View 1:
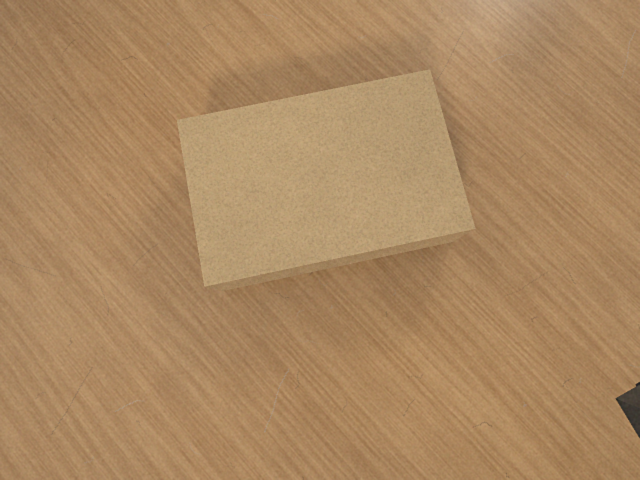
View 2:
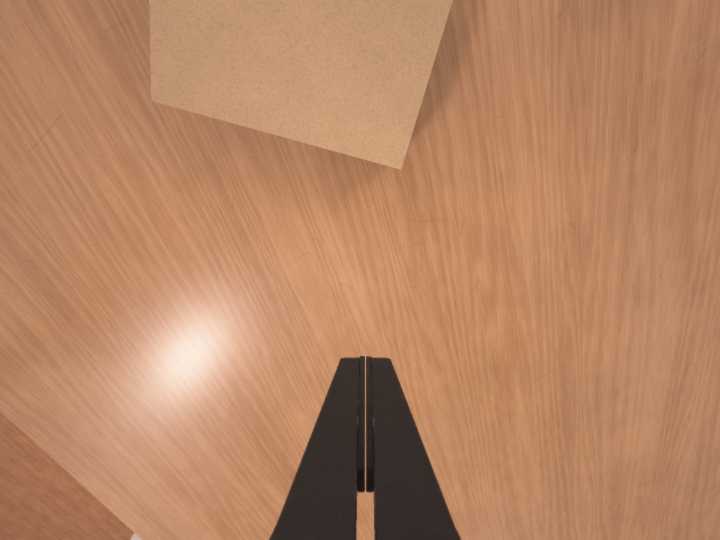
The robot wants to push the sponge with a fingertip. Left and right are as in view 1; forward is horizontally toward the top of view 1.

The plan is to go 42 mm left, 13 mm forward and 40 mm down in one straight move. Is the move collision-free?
Yes
